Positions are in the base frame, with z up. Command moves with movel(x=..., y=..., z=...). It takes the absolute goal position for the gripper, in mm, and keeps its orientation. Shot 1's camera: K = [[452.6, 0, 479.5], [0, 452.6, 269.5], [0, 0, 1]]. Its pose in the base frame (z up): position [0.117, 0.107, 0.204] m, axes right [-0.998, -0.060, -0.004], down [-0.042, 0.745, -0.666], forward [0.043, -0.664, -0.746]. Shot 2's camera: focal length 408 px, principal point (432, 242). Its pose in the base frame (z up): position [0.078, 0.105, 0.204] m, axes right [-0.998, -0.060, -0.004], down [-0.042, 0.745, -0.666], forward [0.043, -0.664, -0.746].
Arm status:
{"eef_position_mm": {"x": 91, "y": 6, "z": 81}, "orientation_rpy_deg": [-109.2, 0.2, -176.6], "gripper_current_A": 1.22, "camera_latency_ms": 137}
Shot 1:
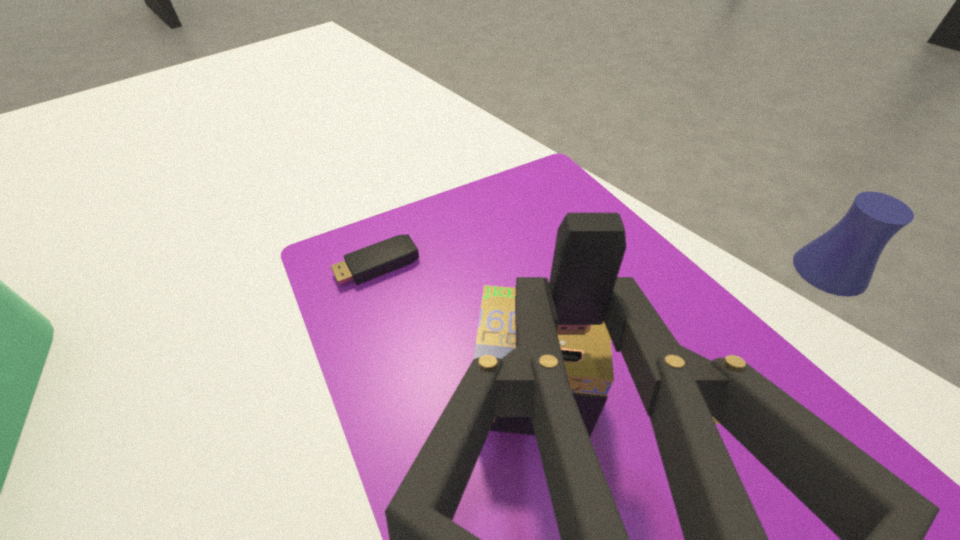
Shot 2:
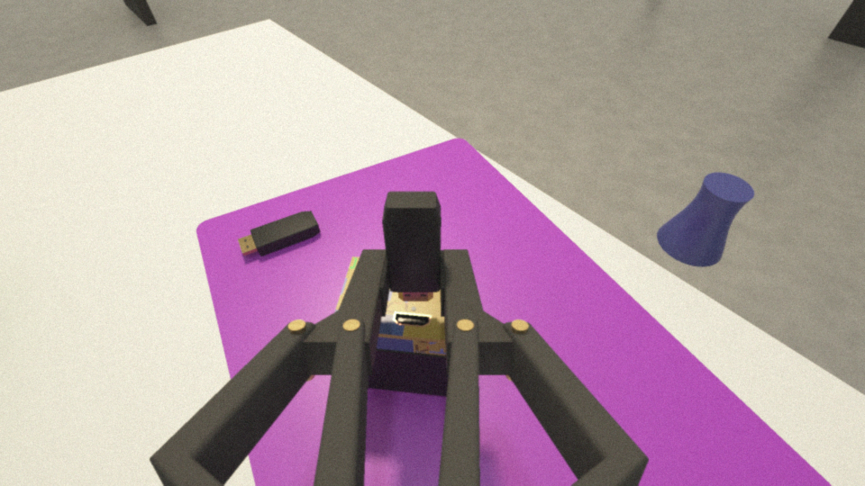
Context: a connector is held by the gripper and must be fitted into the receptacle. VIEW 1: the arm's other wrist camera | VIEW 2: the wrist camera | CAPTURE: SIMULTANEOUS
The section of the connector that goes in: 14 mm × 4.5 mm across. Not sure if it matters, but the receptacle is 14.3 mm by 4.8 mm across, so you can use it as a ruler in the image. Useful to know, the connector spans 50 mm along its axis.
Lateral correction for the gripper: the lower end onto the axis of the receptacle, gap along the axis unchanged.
movel(x=93, y=10, z=81)
